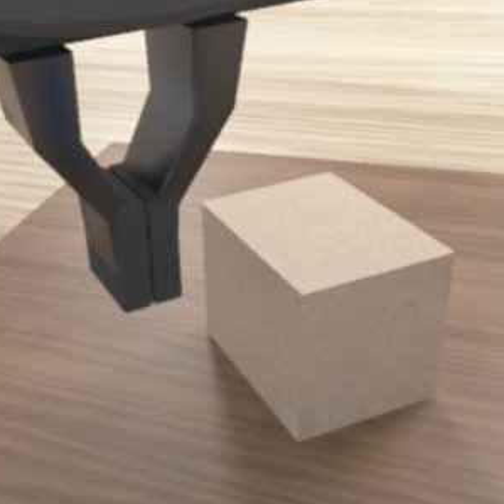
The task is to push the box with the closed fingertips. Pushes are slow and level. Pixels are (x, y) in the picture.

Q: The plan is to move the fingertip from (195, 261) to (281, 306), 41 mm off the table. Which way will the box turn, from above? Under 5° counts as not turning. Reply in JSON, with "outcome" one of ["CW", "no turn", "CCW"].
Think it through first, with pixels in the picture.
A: In the picture, it goes mostly right.
The center of mass is at (314, 296). Projected to the push's height, it's at (316, 253).
The push's line passes below the center of mass.
Pushing right, below the center of mass, turns it counterclockwise.
Answer: {"outcome": "CCW"}
